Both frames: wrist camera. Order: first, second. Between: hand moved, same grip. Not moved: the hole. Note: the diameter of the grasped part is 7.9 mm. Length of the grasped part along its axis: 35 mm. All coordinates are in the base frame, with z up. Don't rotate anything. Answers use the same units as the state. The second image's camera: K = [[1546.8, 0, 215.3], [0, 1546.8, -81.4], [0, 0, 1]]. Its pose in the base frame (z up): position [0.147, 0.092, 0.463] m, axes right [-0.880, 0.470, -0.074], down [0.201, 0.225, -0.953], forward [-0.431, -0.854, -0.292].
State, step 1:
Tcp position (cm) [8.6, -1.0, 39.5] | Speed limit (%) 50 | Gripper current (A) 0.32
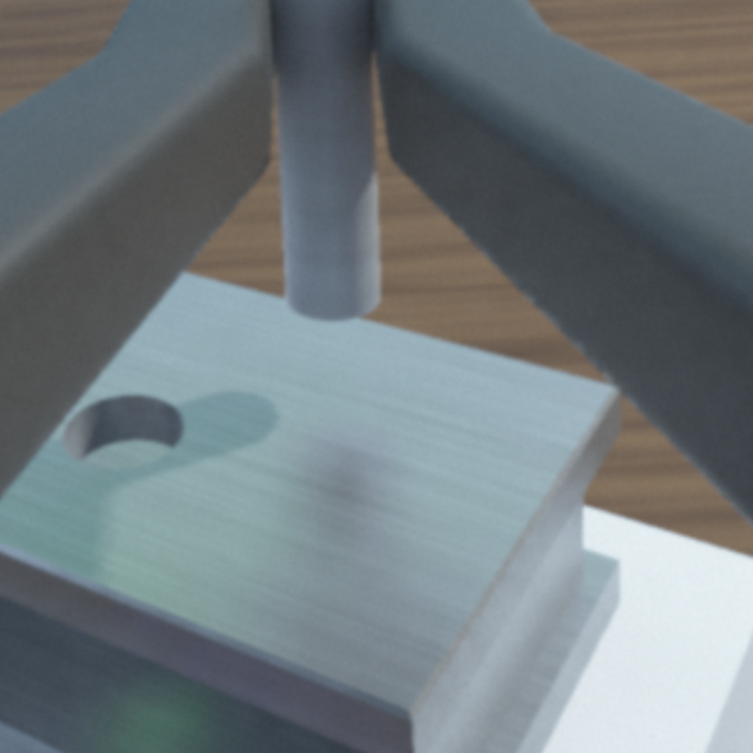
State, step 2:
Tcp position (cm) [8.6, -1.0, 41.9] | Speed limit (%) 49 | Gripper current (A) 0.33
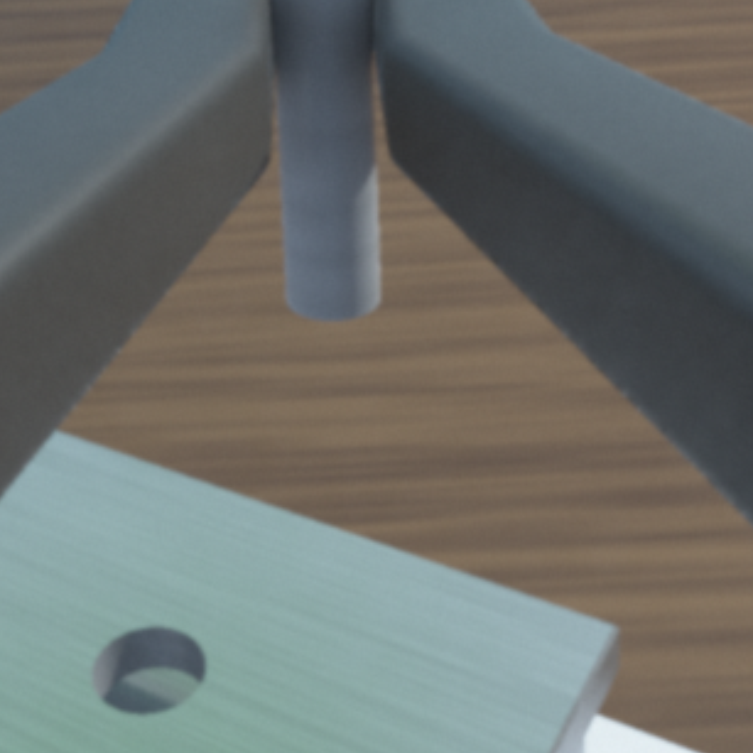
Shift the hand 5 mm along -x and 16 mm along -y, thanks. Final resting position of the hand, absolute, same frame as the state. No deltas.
[8.1, -2.6, 41.9]

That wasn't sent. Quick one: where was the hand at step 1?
[8.6, -1.0, 39.5]

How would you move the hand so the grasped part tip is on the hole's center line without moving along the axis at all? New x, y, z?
[10.4, -1.5, 41.9]
